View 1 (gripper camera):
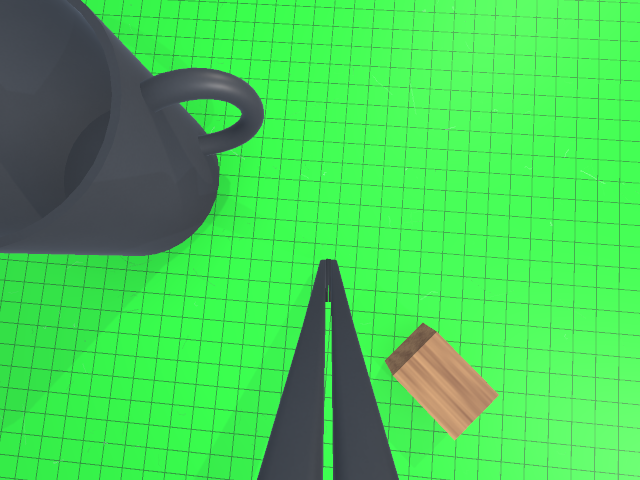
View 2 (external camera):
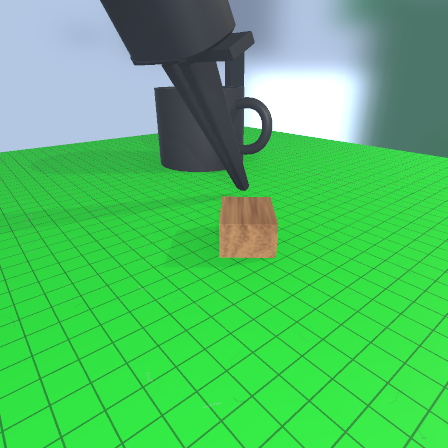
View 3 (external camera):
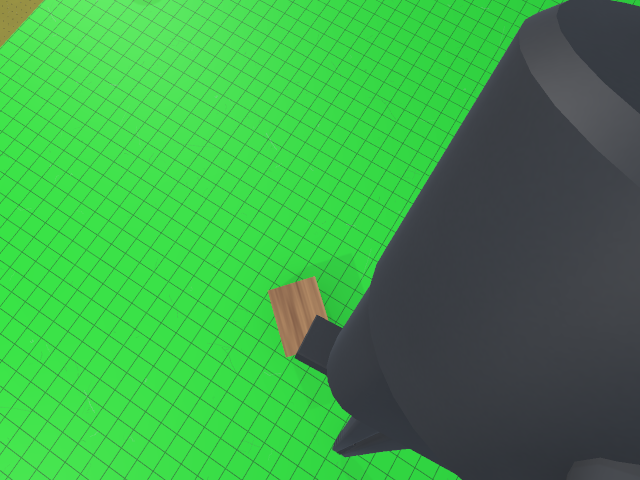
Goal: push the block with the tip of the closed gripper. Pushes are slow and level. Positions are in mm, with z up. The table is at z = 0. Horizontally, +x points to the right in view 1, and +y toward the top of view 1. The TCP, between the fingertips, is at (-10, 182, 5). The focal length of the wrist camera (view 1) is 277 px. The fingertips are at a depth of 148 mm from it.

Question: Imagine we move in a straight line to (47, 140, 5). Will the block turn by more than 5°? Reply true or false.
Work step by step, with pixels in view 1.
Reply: The push goes from (328, 263) to (437, 344).
In view 1, it goes mostly right.
The center of mass is at (437, 376). Projected to the push's height, it's at (434, 373).
The push's line passes above the center of mass.
Pushing right, above the center of mass, turns it clockwise.
Answer: true
